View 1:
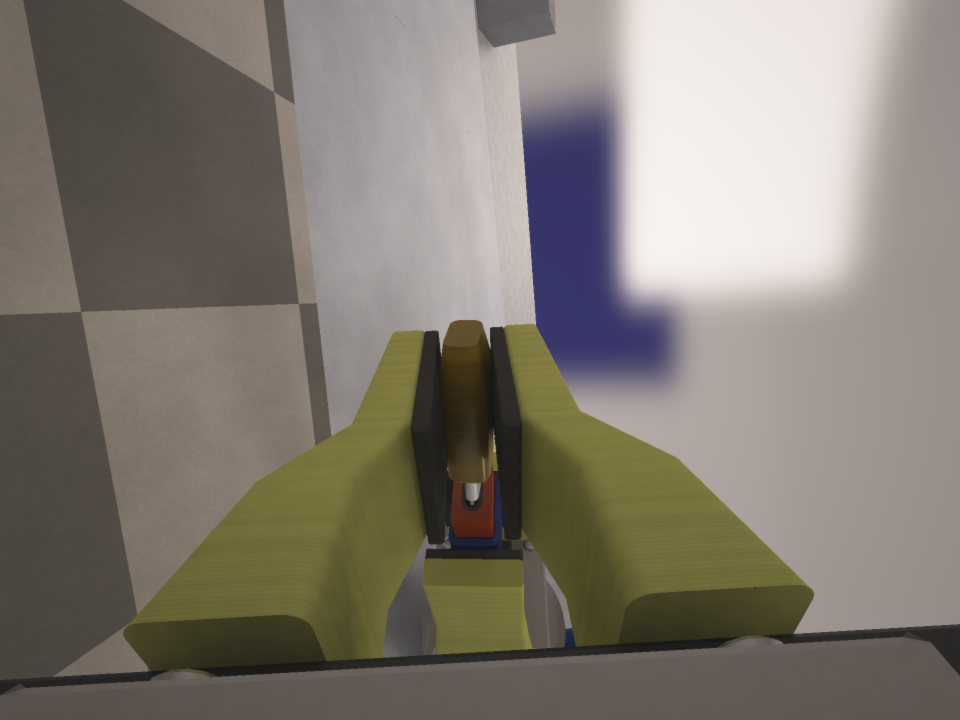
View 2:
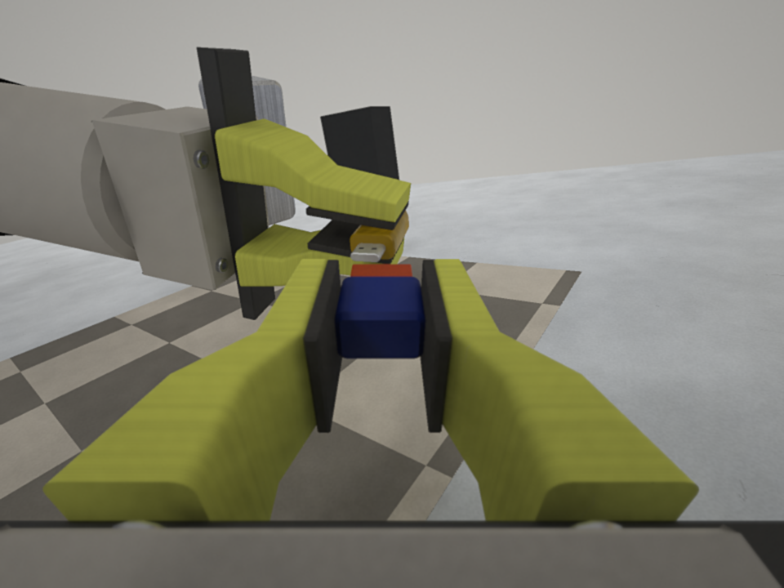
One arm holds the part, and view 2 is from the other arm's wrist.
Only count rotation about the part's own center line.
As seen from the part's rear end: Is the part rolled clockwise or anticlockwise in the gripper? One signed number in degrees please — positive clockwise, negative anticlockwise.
+9
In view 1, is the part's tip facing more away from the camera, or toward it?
away
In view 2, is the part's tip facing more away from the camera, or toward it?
toward
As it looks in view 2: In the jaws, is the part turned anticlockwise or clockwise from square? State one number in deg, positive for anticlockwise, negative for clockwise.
+9
